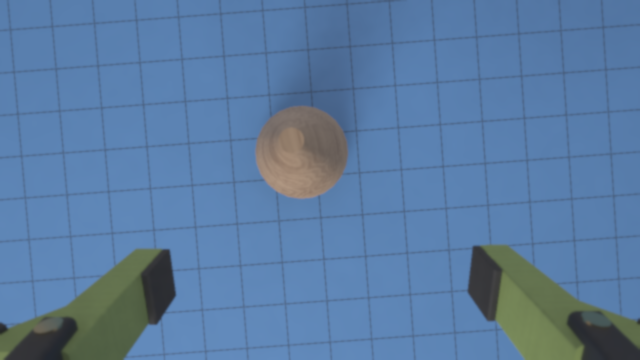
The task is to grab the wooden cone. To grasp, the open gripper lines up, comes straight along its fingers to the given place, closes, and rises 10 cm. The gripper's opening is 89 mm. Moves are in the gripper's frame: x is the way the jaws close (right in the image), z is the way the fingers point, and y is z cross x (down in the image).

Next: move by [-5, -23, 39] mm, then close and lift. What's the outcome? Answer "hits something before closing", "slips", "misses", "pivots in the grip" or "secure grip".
secure grip
